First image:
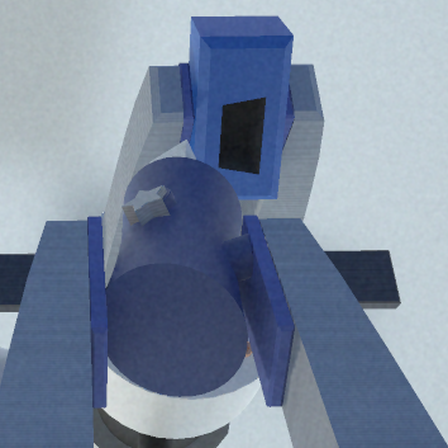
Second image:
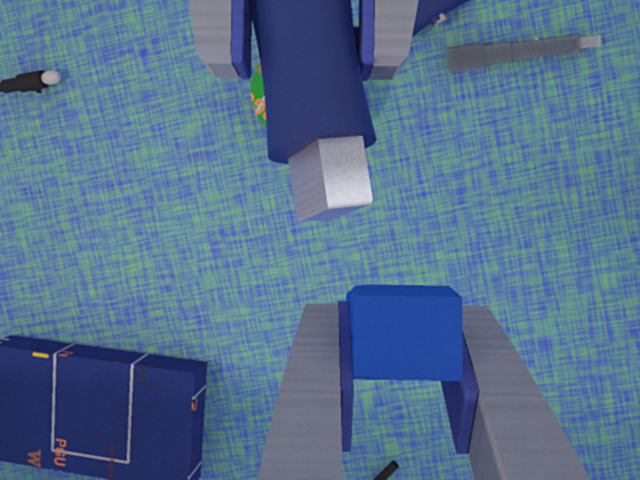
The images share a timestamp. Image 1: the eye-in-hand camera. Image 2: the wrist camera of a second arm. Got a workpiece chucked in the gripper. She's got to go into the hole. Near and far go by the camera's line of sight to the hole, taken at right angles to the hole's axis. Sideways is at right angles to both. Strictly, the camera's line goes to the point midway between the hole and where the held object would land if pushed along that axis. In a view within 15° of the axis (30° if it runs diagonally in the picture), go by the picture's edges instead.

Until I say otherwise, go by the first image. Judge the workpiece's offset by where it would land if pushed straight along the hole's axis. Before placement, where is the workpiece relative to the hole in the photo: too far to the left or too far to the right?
It's too far to the left.

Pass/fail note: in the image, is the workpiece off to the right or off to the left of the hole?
Off to the left

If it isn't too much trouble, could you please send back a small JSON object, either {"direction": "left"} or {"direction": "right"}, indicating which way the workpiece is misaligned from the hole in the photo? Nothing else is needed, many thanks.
{"direction": "left"}

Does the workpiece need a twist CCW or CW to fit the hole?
It needs a 26° twist CW.

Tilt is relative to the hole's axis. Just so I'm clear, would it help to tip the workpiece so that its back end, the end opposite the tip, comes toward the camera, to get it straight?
No

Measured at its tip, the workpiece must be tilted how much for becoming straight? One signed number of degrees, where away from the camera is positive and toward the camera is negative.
-4°

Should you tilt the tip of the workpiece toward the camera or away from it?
toward

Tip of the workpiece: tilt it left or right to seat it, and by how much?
Left by 8°

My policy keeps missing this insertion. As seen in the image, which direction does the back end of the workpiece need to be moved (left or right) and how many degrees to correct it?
Right, 8 degrees

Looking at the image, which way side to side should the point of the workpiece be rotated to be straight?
Left
